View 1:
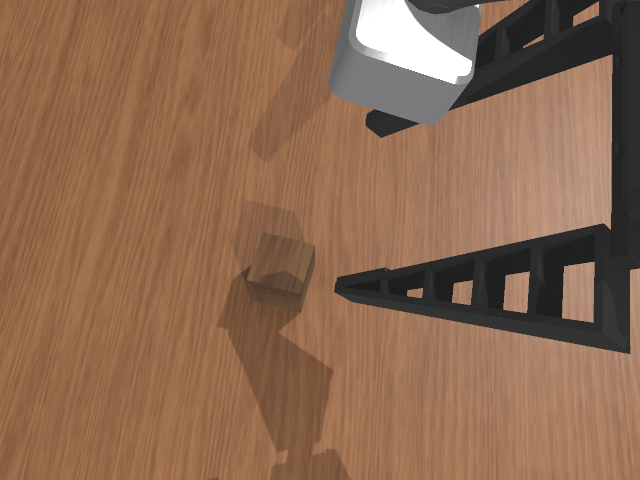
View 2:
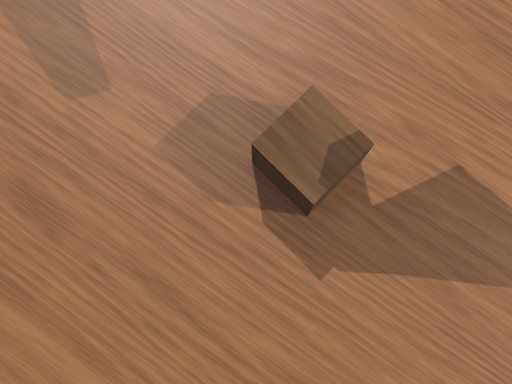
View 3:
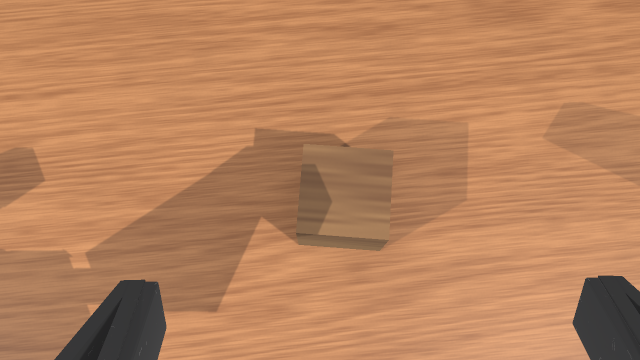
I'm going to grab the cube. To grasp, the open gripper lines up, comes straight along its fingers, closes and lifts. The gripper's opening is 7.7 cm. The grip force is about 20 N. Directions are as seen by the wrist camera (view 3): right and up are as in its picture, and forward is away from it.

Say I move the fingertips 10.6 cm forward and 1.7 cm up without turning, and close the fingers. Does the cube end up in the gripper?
Yes
